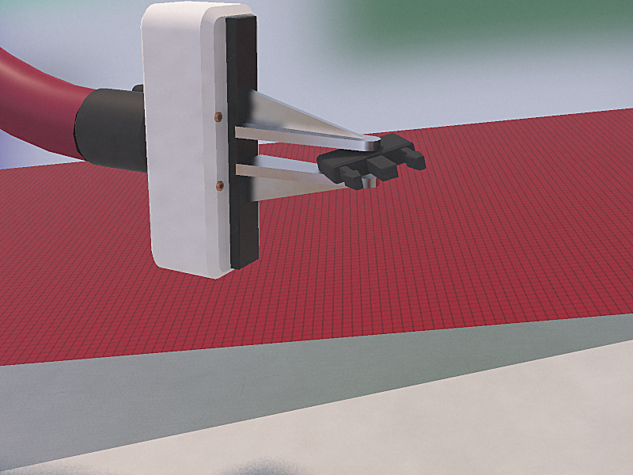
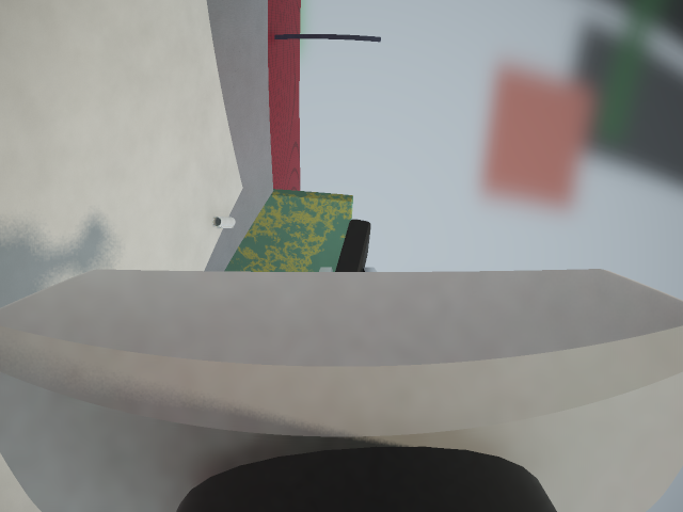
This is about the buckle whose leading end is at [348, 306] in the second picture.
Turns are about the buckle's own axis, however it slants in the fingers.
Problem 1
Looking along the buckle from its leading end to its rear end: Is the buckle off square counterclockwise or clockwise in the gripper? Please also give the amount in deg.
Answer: Counterclockwise, 13.4°
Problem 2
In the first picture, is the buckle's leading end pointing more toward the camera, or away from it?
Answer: Toward
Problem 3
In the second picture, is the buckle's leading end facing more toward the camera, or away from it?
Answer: Away
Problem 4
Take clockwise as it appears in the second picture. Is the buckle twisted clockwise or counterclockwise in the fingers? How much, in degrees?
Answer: Clockwise, 13.4°
